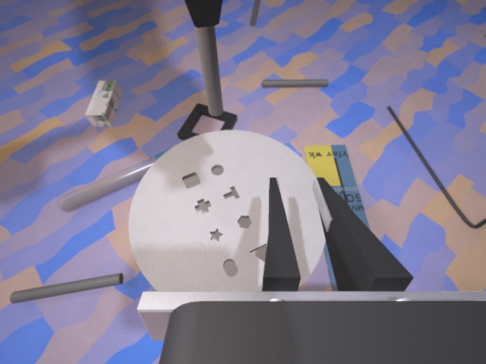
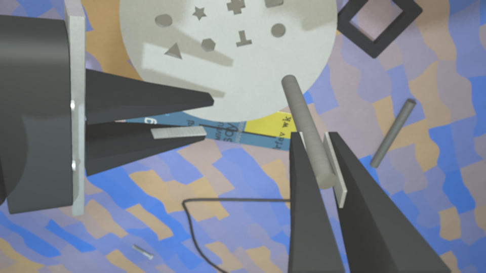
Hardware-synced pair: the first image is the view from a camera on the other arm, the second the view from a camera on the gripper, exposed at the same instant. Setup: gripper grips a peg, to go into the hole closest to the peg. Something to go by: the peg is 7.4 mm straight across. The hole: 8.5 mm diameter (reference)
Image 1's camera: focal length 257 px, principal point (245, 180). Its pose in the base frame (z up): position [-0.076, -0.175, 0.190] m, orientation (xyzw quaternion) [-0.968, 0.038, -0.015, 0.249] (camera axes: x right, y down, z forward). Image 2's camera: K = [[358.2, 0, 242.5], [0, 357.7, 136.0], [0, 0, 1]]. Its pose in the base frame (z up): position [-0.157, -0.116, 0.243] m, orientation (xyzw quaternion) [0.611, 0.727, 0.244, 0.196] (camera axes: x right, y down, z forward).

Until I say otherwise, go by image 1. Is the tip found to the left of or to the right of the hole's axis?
right

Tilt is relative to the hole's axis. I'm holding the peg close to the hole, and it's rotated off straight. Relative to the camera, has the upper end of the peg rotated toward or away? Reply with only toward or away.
away

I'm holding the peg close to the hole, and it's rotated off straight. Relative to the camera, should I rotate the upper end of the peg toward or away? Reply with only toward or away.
toward

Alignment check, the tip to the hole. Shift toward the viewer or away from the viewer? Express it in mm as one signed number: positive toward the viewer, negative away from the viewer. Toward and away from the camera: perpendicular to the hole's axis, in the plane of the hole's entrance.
0.4

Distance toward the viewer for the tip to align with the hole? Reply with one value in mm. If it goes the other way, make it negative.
0.4
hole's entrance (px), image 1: (217, 169)
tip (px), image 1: (216, 111)
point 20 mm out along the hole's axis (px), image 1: (215, 153)
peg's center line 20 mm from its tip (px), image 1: (211, 77)
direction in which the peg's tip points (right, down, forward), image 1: [0.01, 0.53, 0.85]
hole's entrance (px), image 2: (278, 31)
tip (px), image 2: (288, 81)
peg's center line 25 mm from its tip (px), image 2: (299, 109)
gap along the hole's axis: 56.0 mm
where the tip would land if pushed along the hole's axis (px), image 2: (278, 37)
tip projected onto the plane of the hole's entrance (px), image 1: (223, 168)
